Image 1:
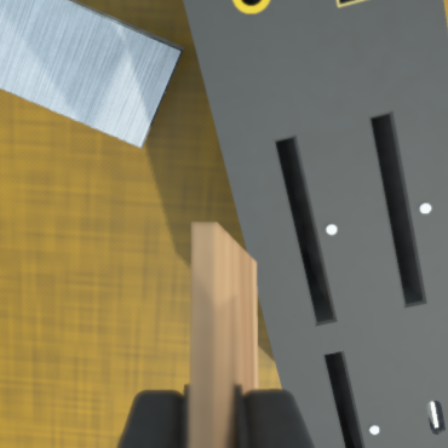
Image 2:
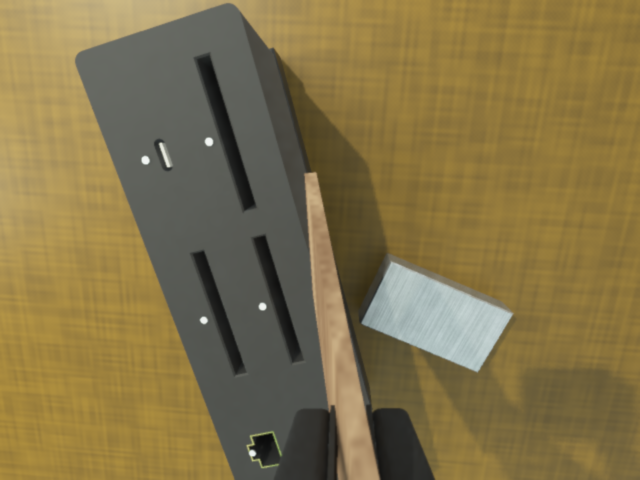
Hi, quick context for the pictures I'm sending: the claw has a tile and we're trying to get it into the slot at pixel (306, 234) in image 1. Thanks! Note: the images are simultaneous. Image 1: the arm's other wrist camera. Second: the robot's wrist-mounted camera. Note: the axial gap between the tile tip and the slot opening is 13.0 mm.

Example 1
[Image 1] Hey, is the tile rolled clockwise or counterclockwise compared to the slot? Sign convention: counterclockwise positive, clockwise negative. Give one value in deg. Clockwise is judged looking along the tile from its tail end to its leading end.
-12

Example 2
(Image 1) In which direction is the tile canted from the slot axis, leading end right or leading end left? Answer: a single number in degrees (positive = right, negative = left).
1

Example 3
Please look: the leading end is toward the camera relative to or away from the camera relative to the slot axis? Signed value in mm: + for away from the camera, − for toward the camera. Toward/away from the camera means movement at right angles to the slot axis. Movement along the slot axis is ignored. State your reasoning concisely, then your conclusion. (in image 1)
Image 1: leading end at [252, 367], slot at [306, 234]
Image 2: leading end at [314, 240], slot at [279, 302]
Let g be the gap along the axis, d the offset away from image 1's camera, and s the offset to the right in image 1
s ≈ -17.3 mm
In image 1 it looks 18.8 mm out along the axis: 0.42 g + 0.89 d + 0.16 s = 18.8
In image 2 it looks -17.1 mm out along the axis: 0.42 g - 0.71 d + 0.56 s = -17.1
Solving: g = 13.0 mm, d = 18.1 mm
Final answer: 18.1

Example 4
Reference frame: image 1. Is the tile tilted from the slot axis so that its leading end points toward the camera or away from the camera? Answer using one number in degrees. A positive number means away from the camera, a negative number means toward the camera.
30

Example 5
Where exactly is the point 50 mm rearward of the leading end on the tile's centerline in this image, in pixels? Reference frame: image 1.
[218, 422]

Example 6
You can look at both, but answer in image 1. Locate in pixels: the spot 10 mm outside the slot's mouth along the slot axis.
[316, 255]

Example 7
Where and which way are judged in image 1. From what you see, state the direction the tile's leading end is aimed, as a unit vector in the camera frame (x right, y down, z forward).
[0.21, 0.25, 0.94]

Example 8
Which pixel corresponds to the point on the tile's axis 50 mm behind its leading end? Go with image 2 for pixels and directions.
[349, 460]

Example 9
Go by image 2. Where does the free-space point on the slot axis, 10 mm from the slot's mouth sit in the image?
[273, 317]

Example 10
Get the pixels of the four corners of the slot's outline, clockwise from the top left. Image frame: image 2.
[252, 238], [265, 235], [304, 361], [292, 363]

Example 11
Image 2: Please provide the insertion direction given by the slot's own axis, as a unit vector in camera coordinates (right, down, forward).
[0.05, -0.24, 0.97]

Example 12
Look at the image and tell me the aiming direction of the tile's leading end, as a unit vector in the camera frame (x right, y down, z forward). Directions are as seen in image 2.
[-0.12, -0.67, 0.73]

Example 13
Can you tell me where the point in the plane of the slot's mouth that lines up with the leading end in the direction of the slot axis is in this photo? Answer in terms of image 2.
[317, 229]

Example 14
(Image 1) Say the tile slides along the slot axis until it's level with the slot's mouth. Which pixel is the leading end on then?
[246, 329]

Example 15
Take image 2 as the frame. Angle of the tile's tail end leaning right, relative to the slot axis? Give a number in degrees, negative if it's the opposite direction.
18

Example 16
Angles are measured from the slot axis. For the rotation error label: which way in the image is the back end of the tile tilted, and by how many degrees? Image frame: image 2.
Right, 18°

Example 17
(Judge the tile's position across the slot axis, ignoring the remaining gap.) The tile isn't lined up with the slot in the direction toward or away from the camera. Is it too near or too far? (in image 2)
Too near

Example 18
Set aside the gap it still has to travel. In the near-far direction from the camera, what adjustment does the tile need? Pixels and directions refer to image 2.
Move it farther from the camera.
